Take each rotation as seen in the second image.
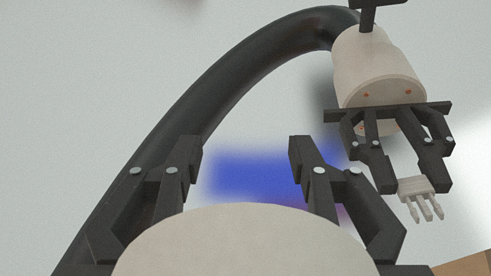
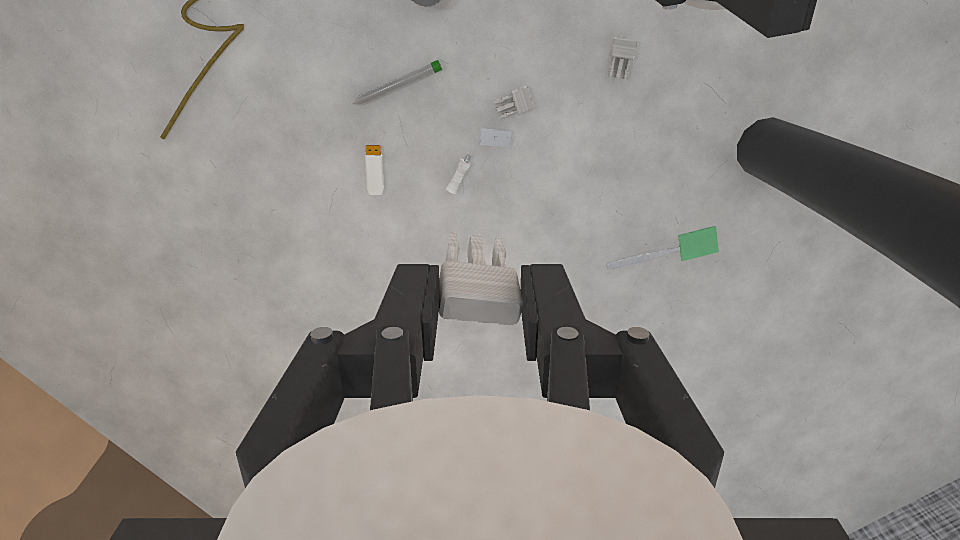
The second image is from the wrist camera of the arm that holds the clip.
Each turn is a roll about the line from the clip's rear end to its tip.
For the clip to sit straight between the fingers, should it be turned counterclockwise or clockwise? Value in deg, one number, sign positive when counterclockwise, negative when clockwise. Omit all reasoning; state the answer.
10
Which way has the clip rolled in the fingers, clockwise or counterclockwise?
clockwise
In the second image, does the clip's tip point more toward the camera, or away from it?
away
